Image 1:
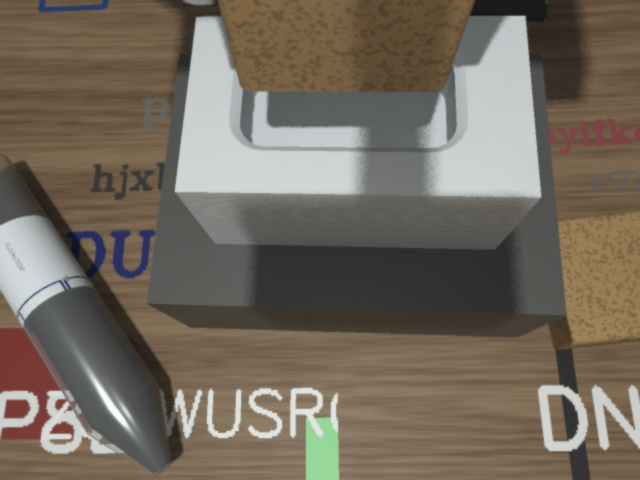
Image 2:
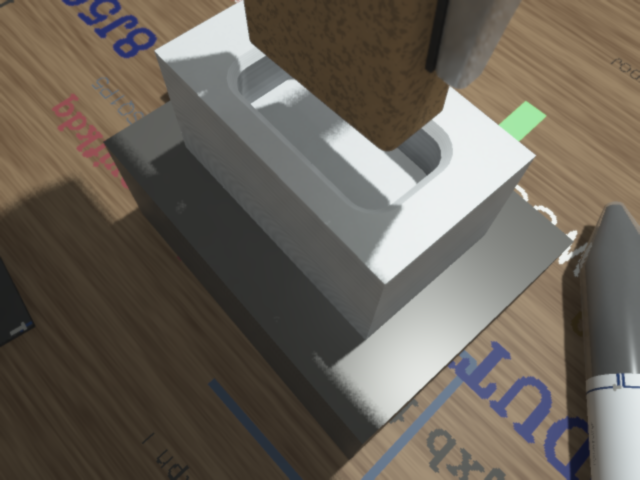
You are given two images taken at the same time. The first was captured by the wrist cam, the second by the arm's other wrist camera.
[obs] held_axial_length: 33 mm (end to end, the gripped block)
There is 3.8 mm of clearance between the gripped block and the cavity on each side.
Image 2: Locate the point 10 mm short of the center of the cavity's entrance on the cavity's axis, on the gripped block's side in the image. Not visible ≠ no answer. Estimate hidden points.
(338, 77)
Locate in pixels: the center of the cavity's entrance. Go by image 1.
(347, 93)
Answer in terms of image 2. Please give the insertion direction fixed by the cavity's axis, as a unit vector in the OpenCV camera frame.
[-0.02, 0.44, 0.90]
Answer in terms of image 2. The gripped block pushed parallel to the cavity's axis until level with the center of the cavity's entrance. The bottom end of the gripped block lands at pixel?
(339, 114)
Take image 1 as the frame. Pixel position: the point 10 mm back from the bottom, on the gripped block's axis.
(343, 21)
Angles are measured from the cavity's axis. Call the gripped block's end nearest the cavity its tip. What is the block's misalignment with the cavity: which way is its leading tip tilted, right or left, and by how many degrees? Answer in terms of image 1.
Left, 2 degrees
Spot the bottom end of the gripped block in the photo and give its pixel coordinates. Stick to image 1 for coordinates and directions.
(341, 56)
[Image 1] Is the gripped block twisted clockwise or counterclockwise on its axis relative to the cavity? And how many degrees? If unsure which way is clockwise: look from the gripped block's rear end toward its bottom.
1° counterclockwise
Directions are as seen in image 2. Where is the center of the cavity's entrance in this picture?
(336, 110)
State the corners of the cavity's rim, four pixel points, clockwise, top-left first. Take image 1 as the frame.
(244, 46), (455, 46), (459, 144), (235, 141)
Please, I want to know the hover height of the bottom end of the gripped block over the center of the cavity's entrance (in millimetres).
12.7
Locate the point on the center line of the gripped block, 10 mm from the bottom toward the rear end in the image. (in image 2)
(344, 31)
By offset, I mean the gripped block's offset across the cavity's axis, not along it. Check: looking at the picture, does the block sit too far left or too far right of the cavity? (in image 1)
Too far left
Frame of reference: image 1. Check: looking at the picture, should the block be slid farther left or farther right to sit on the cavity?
Farther right
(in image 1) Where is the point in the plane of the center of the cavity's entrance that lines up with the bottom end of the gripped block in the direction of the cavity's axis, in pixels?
(342, 92)
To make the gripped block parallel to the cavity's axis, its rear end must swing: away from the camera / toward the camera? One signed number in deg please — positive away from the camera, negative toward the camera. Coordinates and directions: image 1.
0
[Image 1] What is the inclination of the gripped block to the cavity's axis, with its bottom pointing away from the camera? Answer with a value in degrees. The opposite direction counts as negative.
0
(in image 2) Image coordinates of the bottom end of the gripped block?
(342, 72)
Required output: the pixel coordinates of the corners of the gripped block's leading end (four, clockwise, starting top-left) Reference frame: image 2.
(244, 39), (305, 0), (448, 107), (386, 156)
